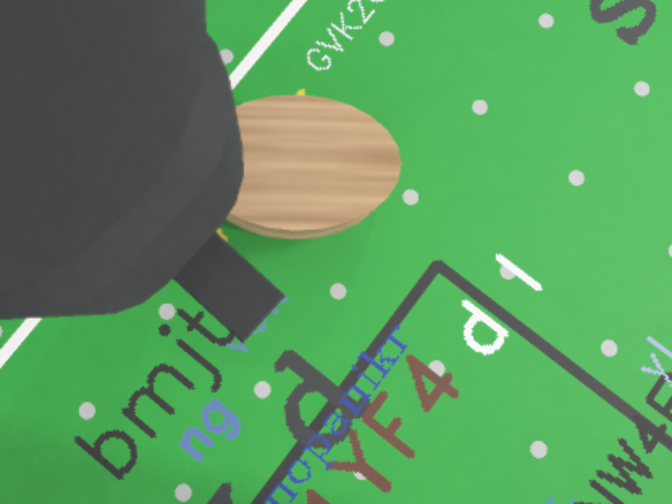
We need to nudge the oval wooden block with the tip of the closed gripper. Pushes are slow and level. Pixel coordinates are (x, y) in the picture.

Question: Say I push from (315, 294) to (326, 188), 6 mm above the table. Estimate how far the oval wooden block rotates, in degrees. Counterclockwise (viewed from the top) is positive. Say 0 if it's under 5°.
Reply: 32

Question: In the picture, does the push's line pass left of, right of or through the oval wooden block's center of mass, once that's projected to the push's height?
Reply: Right of it

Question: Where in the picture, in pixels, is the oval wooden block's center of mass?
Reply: (294, 170)

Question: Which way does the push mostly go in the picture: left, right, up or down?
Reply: up
